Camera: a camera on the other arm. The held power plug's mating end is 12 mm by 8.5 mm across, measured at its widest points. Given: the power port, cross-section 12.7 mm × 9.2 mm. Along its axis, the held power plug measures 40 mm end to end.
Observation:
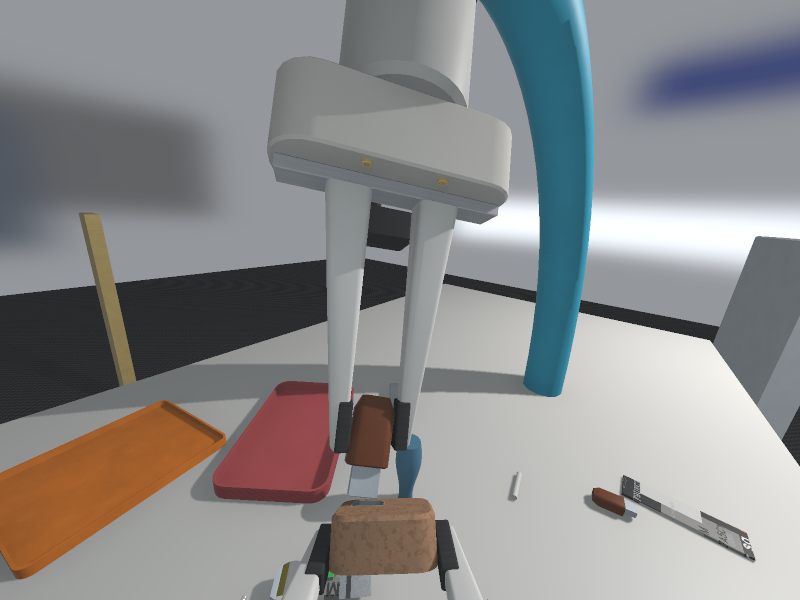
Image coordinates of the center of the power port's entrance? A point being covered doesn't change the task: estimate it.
(368, 502)
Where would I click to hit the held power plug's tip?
(361, 495)
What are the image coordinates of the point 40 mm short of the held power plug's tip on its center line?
(376, 397)
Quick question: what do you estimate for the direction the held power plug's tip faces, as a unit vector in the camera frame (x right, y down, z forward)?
[-0.12, 0.91, -0.40]
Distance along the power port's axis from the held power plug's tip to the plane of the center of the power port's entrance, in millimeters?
2.8 mm
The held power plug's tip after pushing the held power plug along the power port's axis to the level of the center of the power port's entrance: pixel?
(361, 503)
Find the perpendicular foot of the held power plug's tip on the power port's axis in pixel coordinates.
(368, 495)
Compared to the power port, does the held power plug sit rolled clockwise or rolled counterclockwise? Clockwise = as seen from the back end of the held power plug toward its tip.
counterclockwise
